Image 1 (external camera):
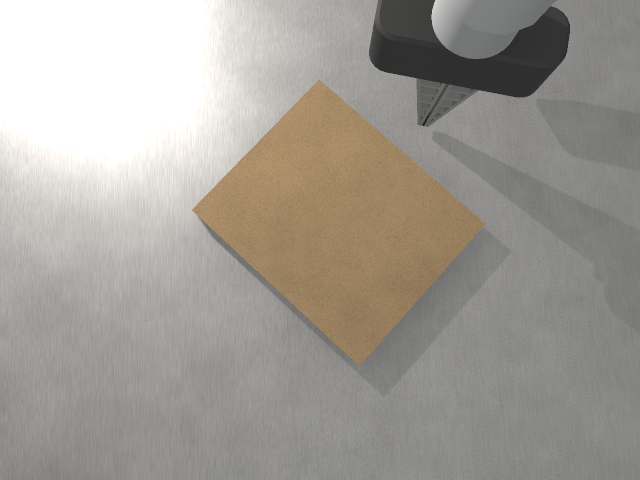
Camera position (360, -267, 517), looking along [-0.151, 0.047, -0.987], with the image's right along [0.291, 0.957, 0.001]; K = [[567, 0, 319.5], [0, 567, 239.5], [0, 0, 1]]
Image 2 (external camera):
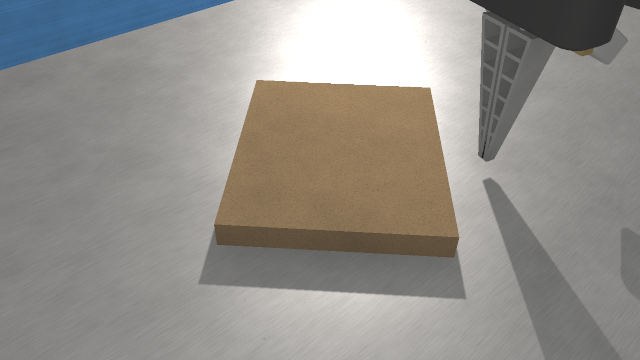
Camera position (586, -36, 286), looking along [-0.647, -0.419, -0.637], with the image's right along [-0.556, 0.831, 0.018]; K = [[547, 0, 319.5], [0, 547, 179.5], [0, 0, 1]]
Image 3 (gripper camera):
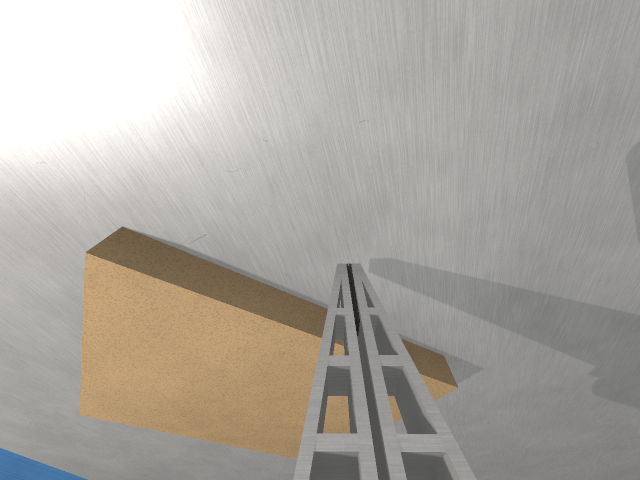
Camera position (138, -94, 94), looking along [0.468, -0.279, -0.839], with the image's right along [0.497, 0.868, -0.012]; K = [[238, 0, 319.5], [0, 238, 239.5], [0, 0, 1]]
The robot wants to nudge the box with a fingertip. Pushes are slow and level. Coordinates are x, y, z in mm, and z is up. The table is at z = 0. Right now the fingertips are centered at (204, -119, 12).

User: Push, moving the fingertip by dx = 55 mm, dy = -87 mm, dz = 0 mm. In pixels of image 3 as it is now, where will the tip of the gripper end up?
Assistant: (265, 376)

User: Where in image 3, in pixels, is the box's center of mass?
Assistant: (255, 386)

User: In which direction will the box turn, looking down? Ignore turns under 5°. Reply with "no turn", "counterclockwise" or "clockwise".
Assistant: no turn

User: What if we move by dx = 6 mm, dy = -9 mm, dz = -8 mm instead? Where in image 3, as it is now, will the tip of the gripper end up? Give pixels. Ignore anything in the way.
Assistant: (334, 275)

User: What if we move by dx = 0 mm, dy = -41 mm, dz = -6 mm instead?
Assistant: (276, 292)

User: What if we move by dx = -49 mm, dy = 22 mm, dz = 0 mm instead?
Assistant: (344, 144)

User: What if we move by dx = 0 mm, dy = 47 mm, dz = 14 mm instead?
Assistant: (474, 245)

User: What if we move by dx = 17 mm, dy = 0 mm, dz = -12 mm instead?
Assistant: (360, 278)

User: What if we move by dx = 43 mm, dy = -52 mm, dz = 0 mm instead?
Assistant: (300, 352)
